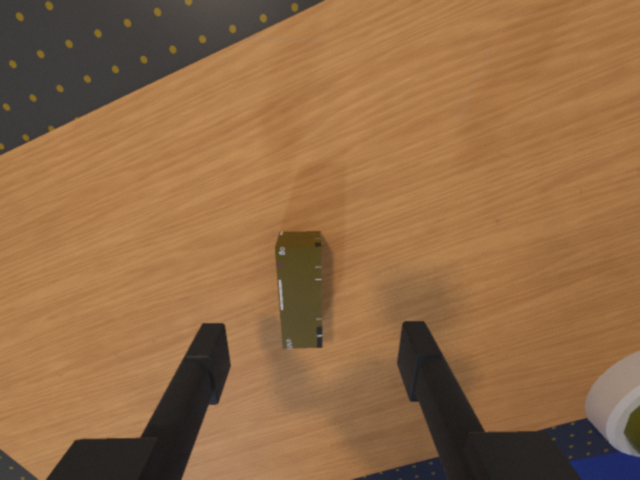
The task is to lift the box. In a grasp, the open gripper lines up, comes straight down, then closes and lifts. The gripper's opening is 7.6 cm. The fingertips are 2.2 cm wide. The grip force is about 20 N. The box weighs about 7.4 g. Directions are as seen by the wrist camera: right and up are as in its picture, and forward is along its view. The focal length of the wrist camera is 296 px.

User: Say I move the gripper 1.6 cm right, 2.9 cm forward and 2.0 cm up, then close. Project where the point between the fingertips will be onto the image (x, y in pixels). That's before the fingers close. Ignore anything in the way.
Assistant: (344, 289)

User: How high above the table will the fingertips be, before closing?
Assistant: 1.3 cm

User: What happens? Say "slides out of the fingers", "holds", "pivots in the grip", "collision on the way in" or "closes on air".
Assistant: holds
